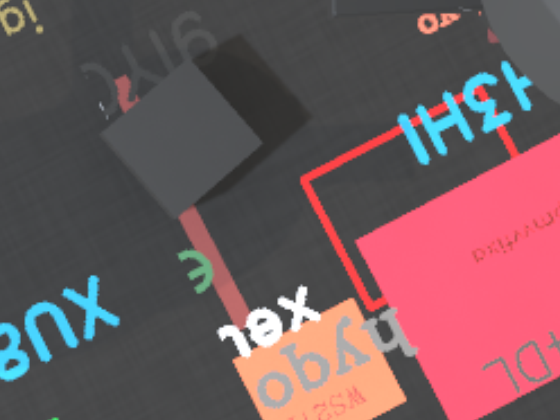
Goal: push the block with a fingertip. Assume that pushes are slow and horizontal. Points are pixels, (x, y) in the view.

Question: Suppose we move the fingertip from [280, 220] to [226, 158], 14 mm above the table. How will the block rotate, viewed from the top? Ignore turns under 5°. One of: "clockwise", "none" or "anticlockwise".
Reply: anticlockwise
